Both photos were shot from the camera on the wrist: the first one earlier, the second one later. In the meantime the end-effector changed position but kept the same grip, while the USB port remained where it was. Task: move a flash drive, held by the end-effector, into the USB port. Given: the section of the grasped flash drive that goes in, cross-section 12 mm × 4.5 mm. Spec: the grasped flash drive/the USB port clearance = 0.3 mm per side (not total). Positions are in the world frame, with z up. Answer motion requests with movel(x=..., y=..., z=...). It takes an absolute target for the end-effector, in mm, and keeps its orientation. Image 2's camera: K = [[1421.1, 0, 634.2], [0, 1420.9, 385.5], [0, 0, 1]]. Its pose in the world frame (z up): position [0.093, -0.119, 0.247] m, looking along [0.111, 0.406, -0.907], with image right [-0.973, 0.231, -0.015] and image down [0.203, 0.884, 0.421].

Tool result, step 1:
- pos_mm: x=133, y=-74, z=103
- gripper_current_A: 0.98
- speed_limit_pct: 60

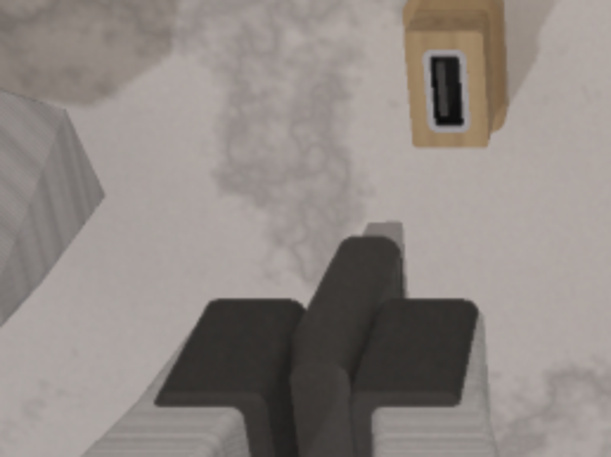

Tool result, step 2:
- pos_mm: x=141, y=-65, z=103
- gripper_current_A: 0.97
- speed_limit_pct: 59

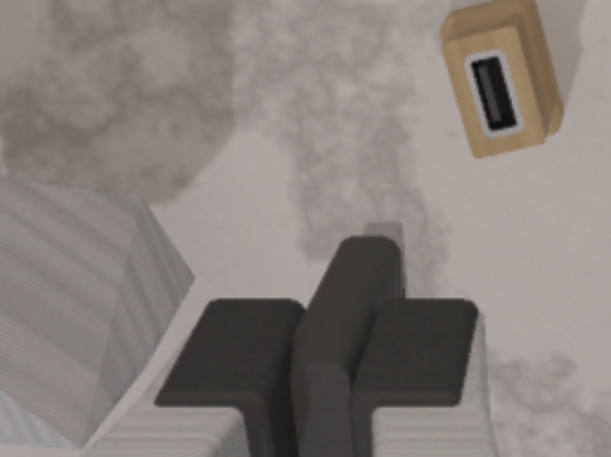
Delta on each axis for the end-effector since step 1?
x=8, y=9, z=0

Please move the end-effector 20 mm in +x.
movel(x=161, y=-65, z=103)
